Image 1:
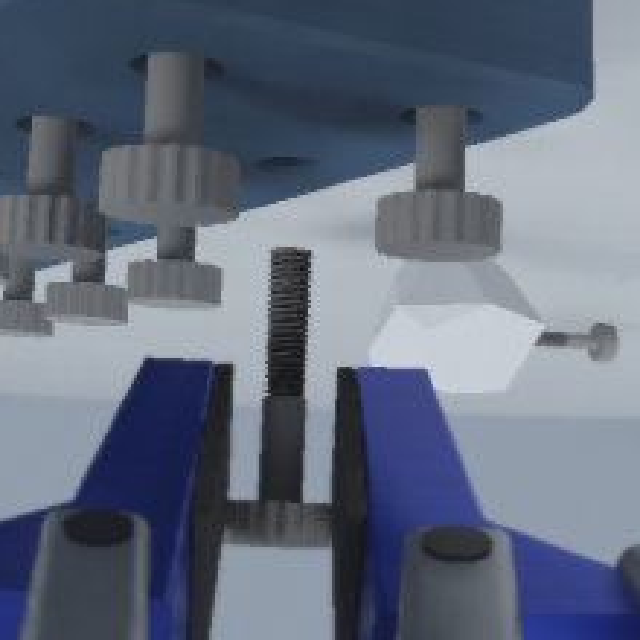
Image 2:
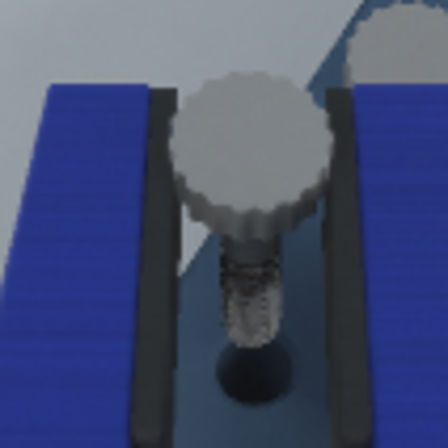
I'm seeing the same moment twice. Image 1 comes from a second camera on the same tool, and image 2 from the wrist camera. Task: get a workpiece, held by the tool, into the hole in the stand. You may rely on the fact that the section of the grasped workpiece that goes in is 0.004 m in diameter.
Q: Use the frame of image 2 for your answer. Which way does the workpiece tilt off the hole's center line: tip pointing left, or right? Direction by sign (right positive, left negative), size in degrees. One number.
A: 0
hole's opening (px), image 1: [291, 165]
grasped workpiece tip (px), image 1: [291, 250]
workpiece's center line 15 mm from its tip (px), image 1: [283, 421]
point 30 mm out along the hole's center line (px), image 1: [276, 505]
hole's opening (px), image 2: [254, 366]
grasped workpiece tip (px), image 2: [250, 321]
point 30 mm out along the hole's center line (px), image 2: [254, 169]
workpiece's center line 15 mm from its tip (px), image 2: [250, 223]
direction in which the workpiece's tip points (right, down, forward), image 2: [0.00, 0.54, 0.84]
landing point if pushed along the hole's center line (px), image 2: [250, 365]
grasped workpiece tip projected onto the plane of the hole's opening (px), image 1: [294, 165]
